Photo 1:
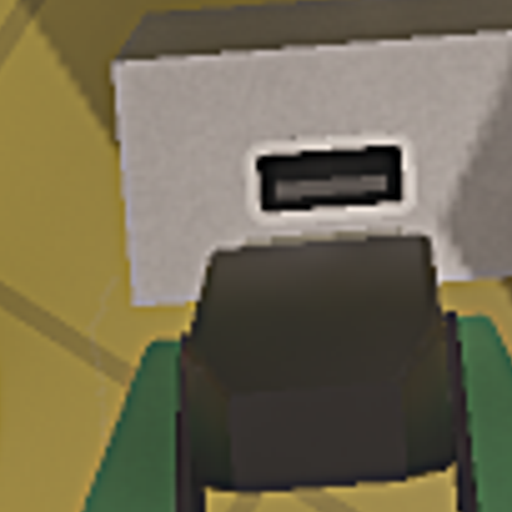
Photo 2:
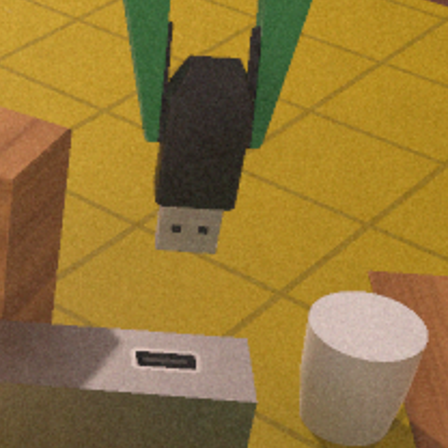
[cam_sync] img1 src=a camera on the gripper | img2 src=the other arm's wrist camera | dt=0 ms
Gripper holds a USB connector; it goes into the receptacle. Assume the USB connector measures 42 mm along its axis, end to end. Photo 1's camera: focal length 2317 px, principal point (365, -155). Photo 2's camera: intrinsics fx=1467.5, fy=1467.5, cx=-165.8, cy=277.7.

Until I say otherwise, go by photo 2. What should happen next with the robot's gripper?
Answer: It's lined up and straight, so push it straight in.
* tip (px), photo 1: (326, 261)
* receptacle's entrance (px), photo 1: (330, 178)
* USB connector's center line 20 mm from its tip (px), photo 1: (323, 334)
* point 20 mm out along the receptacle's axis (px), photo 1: (328, 231)
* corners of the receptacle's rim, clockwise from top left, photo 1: (255, 155), (400, 143), (405, 202), (260, 213)
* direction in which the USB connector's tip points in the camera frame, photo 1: [0.00, -0.06, 1.00]
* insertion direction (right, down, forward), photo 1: [-0.01, -0.06, 1.00]
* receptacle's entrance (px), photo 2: (165, 360)
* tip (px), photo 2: (184, 246)
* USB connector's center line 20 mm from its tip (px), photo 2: (199, 162)
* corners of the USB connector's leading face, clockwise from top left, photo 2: (154, 238), (214, 242), (215, 254), (155, 250)
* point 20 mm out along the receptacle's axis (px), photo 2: (178, 285)
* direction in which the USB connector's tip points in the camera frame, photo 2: [0.00, 0.81, 0.59]
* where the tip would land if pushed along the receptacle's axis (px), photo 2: (165, 360)
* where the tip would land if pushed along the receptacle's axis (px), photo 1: (330, 179)

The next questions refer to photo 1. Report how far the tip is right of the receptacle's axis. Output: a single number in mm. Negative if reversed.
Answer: 0.0
